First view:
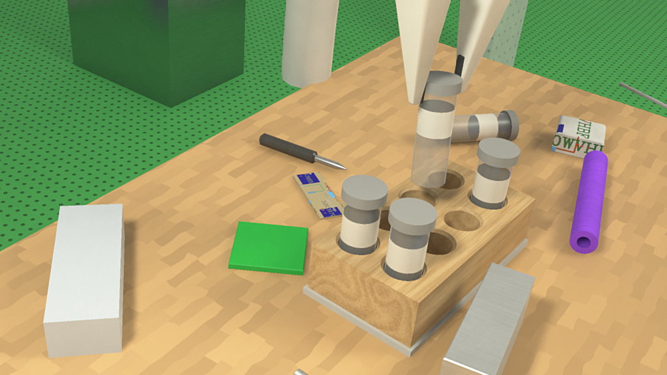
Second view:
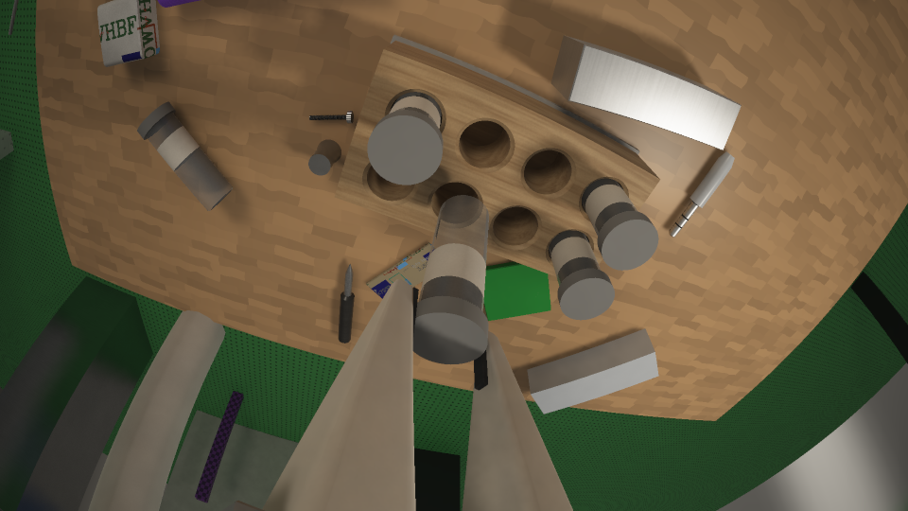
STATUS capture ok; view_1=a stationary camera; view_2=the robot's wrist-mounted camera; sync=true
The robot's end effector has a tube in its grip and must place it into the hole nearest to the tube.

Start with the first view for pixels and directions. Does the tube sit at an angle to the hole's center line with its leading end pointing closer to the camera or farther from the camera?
closer
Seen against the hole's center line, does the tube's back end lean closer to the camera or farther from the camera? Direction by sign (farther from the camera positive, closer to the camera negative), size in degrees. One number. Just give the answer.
6
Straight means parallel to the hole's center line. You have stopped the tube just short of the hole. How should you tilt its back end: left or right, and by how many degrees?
Right, 3°
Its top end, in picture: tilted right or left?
left
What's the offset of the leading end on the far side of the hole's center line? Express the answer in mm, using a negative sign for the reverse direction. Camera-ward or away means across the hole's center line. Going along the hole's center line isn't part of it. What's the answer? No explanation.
-4.6
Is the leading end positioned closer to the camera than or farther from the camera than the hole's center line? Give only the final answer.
closer
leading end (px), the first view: x=427, y=181
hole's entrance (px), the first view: x=418, y=197
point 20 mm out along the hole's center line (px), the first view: x=422, y=173
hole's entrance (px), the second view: x=455, y=205
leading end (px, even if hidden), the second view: x=464, y=215
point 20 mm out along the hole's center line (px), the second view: x=455, y=226
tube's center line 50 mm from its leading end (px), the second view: x=453, y=290
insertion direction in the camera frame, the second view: [0.01, -0.60, 0.80]
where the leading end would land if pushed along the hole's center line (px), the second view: x=463, y=197
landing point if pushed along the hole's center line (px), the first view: x=423, y=202
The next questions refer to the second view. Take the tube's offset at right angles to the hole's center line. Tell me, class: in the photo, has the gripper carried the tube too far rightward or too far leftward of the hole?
It has carried it too far rightward.
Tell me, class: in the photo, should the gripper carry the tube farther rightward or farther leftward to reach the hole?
It should carry it farther leftward.
